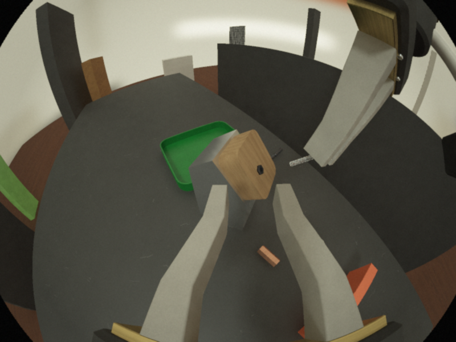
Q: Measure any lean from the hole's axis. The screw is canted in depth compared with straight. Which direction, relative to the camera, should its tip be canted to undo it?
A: Toward the camera
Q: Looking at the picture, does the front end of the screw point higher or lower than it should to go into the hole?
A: lower
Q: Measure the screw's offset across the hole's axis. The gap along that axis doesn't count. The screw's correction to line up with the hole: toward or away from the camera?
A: Away
